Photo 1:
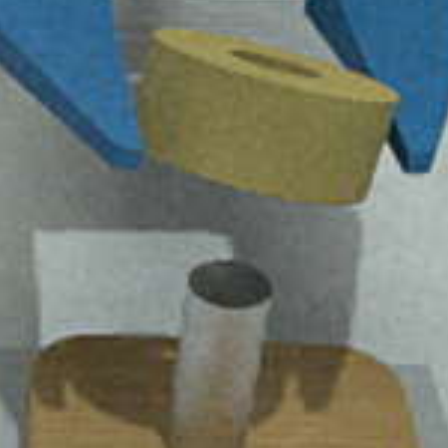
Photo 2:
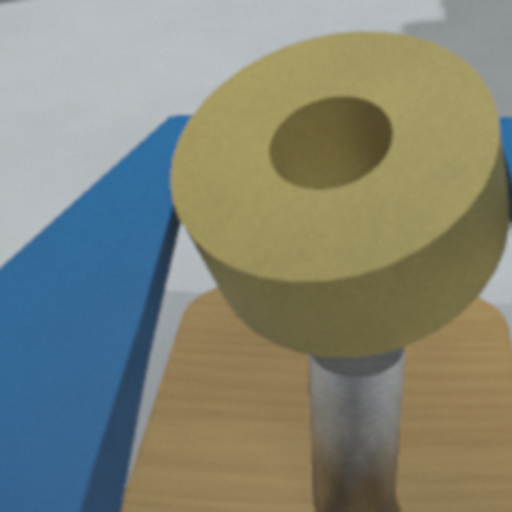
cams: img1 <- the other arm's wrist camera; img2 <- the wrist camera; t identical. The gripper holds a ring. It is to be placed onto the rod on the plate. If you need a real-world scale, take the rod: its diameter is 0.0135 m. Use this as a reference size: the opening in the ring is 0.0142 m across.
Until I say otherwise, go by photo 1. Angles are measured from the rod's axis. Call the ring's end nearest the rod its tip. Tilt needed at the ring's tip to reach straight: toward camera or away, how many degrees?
Away, 20°
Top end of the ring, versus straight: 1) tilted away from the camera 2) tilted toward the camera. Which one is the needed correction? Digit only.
2
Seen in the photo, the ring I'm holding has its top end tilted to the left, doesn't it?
No
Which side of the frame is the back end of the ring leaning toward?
Right
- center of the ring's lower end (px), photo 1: (245, 164)
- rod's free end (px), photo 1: (229, 284)
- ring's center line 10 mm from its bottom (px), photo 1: (264, 101)
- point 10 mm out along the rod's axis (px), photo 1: (237, 232)
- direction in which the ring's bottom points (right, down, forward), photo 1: [-0.23, 0.92, 0.32]
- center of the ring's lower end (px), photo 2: (358, 226)
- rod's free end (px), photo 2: (356, 344)
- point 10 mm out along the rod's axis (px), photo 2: (357, 288)
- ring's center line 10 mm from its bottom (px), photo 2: (341, 175)
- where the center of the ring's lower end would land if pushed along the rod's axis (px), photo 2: (356, 352)
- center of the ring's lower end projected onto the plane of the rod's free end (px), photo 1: (228, 277)
